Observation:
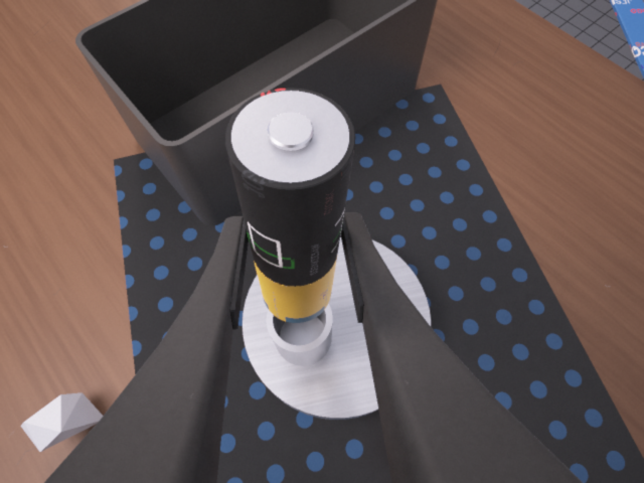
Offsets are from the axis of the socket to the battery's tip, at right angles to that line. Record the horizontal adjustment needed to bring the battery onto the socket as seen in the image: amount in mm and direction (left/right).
2 mm left

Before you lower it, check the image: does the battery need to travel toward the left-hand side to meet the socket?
Yes

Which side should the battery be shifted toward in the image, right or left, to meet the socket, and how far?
Left, 2 mm

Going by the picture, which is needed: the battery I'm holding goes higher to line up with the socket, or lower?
higher

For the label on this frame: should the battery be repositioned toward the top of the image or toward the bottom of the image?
Top

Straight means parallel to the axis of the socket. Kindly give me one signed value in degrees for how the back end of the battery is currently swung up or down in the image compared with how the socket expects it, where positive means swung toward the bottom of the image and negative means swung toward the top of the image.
-2°

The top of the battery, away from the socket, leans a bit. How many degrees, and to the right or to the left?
3° to the right
